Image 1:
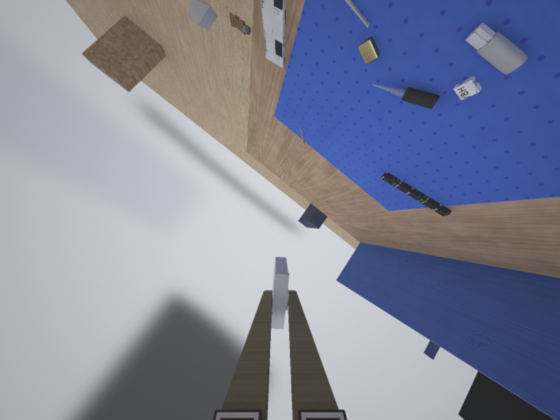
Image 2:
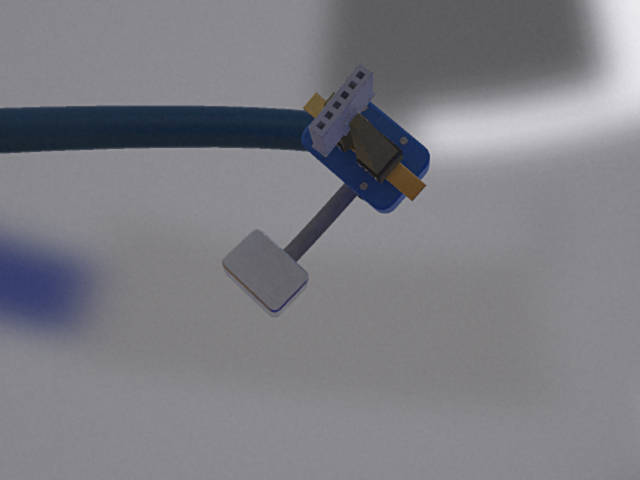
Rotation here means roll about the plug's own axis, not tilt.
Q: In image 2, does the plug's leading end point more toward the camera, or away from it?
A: Toward
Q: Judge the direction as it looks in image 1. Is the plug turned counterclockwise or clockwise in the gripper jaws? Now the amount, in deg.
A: Clockwise, 5 deg
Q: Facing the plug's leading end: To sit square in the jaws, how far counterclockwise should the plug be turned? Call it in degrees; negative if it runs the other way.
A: -5
